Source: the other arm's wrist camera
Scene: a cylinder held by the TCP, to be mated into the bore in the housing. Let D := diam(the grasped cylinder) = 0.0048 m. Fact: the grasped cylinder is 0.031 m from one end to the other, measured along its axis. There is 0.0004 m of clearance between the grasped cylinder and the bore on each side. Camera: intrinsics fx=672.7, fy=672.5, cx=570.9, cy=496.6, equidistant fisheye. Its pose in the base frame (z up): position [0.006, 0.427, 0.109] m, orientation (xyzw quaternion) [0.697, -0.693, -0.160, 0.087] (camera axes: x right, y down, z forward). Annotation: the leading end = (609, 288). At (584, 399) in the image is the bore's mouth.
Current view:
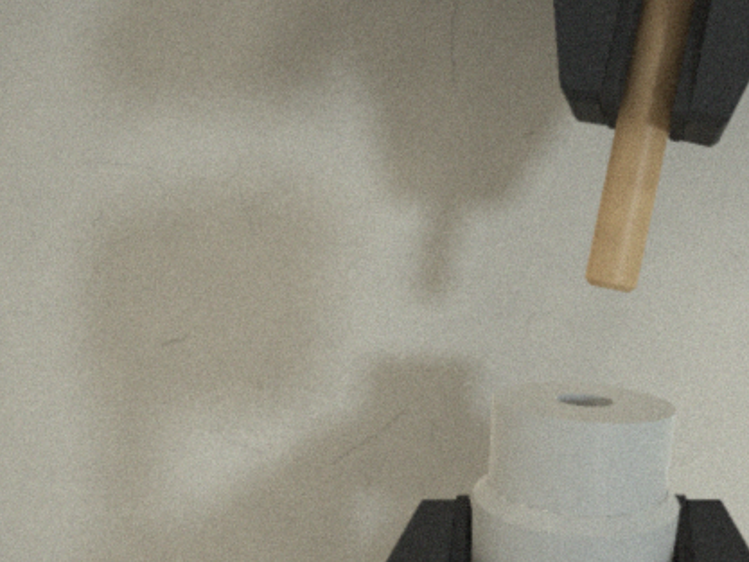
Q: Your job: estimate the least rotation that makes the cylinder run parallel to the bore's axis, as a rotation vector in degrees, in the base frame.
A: [0, -2, 7]
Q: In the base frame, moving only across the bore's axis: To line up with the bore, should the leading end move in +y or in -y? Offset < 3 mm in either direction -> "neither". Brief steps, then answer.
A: Move right ≈ -1.4 mm, along [-0.09, -0.99, -0.05]
Move away from the camera ≈ -0.1 mm, along [0.00, 0.05, -1.00]
y: -1.4 × -0.99 + -0.1 × 0.05 = 1.4 mm
Answer: neither
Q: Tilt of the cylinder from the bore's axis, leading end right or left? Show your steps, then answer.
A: Leading end at (609, 288)
20 mm back along its center line: (652, 81)
If it were straight, that would be at (626, 76)
The difference has a component of 26.1 px right
At about 11.18 px/mm, that's 26.1 / 11.18 = 2.3 mm
Its tail end leans asin(2.3 / 20) = 7° that way, so its leading end points left
Answer: left
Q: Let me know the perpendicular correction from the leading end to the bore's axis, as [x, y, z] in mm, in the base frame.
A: [0.1, 1.4, 0.2]
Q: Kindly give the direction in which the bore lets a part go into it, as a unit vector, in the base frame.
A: [-1.00, 0.09, 0.00]
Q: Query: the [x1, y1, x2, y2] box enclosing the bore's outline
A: [555, 393, 613, 406]
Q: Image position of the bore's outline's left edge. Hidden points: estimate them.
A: (555, 397)
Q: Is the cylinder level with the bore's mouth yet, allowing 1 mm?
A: no
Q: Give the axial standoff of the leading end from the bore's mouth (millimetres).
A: 10.5
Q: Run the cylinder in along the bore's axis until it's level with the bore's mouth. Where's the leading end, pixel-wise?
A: (599, 401)
